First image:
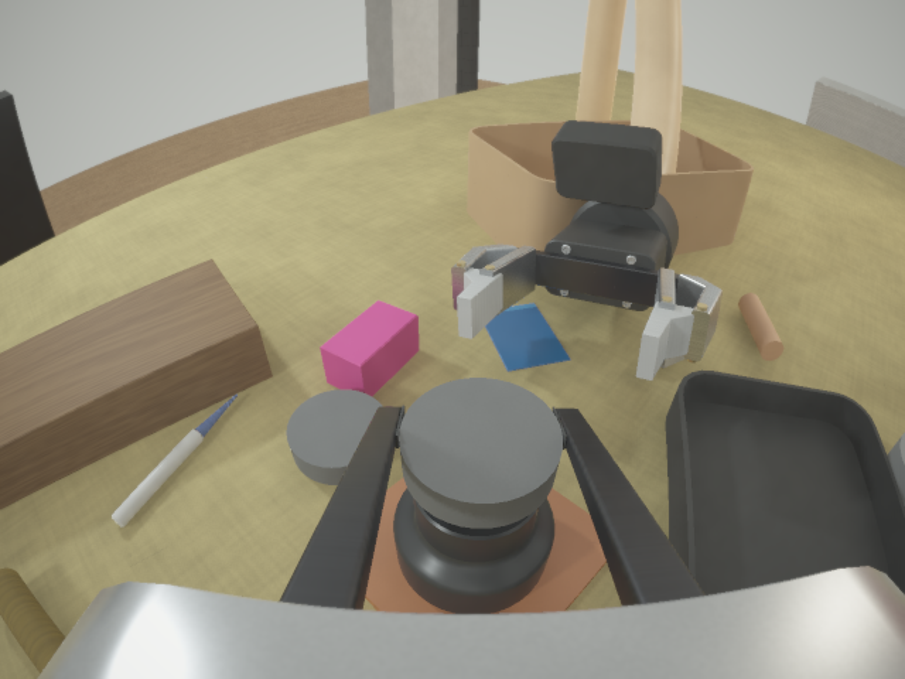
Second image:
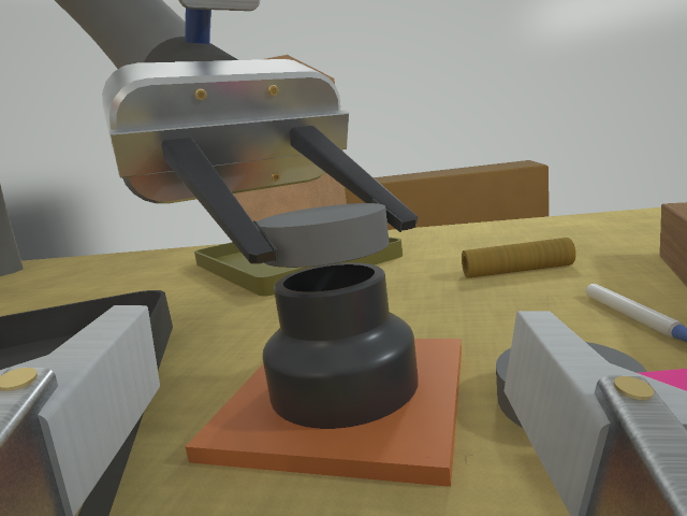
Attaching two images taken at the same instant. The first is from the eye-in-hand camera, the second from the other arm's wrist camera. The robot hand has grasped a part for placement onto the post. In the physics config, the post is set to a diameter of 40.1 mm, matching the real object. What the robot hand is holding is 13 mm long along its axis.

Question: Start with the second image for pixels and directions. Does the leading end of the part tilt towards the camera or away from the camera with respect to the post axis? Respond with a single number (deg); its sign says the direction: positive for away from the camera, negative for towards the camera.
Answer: 0

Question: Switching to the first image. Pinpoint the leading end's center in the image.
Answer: (479, 462)

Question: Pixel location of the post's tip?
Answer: (477, 481)

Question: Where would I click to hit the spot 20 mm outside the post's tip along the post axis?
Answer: (481, 440)

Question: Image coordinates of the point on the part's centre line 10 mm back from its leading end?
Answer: (480, 440)

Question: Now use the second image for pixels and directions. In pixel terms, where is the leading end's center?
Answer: (325, 250)

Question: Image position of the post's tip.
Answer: (329, 277)

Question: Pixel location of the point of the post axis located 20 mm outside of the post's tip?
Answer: (321, 221)

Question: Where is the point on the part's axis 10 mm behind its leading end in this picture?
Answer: (321, 222)

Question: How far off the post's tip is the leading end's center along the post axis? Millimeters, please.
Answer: 9.9 mm

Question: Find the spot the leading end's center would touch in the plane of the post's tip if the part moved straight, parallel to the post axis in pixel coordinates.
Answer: (329, 277)

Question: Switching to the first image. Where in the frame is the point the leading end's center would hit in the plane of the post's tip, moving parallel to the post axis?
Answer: (477, 481)
